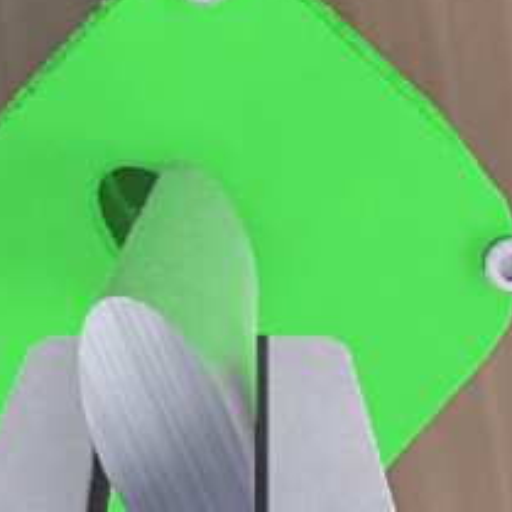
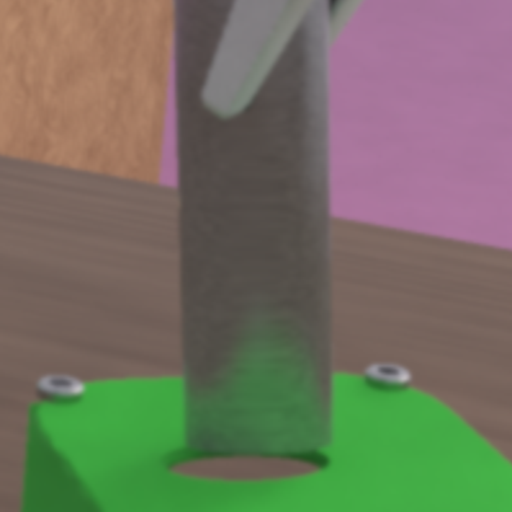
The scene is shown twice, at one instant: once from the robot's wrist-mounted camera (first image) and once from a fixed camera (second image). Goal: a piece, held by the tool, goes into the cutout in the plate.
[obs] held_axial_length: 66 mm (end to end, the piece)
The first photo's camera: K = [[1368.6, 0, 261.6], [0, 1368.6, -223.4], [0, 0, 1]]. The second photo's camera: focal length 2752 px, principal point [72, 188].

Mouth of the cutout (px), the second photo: [245, 461]
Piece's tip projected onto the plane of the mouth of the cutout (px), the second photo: [257, 451]
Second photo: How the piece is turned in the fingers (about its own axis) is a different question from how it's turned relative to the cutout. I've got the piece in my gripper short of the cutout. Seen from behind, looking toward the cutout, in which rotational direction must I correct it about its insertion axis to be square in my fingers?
Clockwise
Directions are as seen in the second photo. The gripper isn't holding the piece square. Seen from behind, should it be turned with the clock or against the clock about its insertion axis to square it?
It should be turned with the clock.
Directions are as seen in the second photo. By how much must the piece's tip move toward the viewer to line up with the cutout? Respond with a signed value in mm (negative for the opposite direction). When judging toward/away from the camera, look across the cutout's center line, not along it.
4
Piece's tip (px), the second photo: [258, 442]
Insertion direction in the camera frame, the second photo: [-0.08, 0.95, 0.29]
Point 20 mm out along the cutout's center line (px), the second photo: [260, 312]
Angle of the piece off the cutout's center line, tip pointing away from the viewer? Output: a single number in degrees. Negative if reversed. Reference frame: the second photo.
-1
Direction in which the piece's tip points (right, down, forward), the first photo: [0.00, 0.14, 0.99]
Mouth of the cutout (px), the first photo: [171, 240]
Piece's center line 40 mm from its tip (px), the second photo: [253, 139]
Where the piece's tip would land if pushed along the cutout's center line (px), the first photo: [207, 237]
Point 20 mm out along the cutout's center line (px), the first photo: [163, 302]
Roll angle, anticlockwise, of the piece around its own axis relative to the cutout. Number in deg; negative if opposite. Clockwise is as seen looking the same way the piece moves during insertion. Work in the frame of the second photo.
-21
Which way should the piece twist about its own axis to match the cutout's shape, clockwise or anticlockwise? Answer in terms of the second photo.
Anticlockwise
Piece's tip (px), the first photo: [206, 241]
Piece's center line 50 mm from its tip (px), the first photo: [180, 367]
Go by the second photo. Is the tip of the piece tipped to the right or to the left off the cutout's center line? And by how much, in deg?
Right, 7°
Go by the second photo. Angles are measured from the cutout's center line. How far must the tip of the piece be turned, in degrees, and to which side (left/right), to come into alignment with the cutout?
7 degrees, left
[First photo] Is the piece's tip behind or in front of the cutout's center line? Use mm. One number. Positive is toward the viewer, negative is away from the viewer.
1
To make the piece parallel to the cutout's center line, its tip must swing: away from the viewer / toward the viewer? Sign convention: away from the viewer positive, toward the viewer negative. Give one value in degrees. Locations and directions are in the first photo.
-6
